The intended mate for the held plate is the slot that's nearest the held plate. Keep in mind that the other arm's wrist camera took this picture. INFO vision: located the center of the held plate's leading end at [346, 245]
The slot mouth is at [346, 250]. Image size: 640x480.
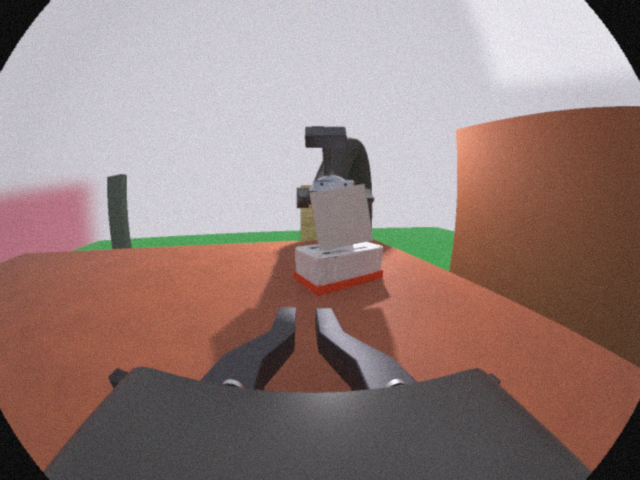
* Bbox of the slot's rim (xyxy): [321, 246, 368, 254]
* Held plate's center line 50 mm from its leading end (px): [339, 202]
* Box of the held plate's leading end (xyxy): [319, 240, 373, 250]
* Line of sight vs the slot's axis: 76°
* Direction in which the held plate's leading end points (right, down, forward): [0.17, 0.98, 0.12]
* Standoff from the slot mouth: 6.0 mm
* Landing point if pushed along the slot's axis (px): [346, 250]
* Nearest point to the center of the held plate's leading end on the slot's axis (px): [346, 245]
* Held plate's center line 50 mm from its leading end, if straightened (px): [347, 202]
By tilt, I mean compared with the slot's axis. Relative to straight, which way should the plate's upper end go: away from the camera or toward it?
Its upper end should go toward the camera.
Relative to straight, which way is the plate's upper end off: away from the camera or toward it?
Its upper end is off away from the camera.
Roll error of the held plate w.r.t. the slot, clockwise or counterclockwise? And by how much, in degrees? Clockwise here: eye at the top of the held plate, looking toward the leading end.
Clockwise, 30°
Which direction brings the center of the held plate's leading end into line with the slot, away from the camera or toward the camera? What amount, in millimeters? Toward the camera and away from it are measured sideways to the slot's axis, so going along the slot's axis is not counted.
Hard to tell from this view: somewhere between 5.0 mm toward and 16.0 mm away. A closer look or another angle would help.
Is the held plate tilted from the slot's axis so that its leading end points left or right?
Right
